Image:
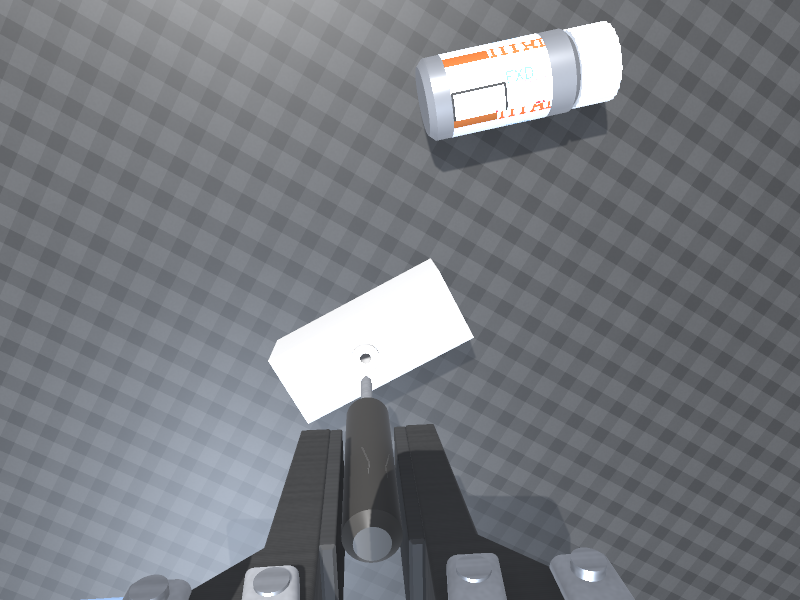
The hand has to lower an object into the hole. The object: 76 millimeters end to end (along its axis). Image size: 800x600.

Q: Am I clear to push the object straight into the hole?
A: Yes. It's lined up and straight, so slide it straight in.
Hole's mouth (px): (365, 358)
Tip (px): (366, 376)
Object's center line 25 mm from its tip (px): (367, 412)
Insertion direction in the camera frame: [-0.06, -0.25, 0.97]
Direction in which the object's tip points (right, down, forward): [-0.06, -0.25, 0.97]
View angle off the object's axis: 22 degrees
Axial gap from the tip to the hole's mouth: 15 mm
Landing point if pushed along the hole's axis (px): (365, 358)
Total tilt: 0 degrees
